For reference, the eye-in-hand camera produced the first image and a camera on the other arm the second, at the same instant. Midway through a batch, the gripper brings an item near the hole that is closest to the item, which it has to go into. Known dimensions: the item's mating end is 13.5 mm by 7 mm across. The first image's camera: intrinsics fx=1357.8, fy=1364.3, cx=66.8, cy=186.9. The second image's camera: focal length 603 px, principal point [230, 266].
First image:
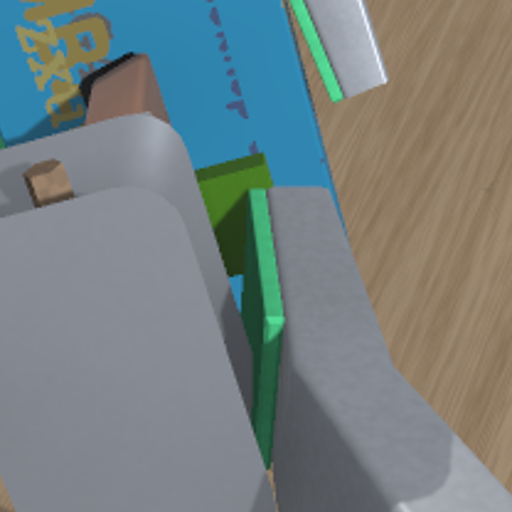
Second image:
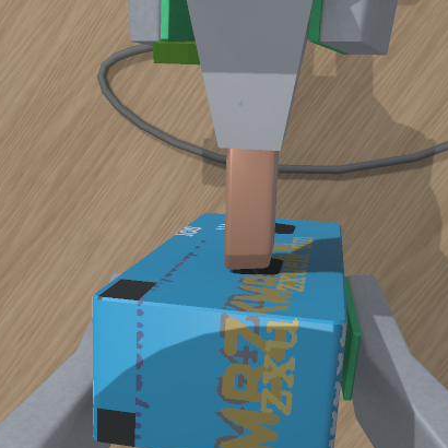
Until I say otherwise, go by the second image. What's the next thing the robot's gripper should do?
Swing the item's tail end 11 degrees away from the camera, pivoting on its tip. Move the item 1.5 mm right. Then slide it straight in.
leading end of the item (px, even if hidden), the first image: [135, 114]
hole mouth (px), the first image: [123, 112]
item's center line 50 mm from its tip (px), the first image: [107, 358]
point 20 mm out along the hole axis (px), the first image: [122, 220]
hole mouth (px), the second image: [259, 265]
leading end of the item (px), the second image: [251, 254]
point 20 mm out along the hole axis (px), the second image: [267, 143]
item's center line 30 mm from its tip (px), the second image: [257, 65]
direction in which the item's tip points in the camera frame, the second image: [-0.02, 0.91, 0.42]
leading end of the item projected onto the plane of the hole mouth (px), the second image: [250, 264]
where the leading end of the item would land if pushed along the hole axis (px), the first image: [135, 106]
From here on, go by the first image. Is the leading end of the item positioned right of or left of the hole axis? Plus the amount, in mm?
right, 1.3 mm
